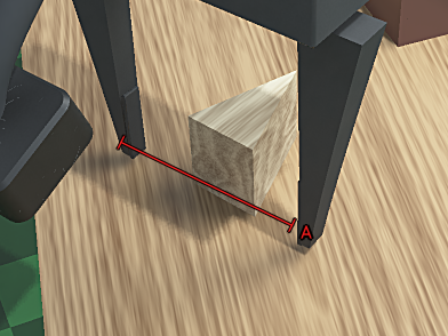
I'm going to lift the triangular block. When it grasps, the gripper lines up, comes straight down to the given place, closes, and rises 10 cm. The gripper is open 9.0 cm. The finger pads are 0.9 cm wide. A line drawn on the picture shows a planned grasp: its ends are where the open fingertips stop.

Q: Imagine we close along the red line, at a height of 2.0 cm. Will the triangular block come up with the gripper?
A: No
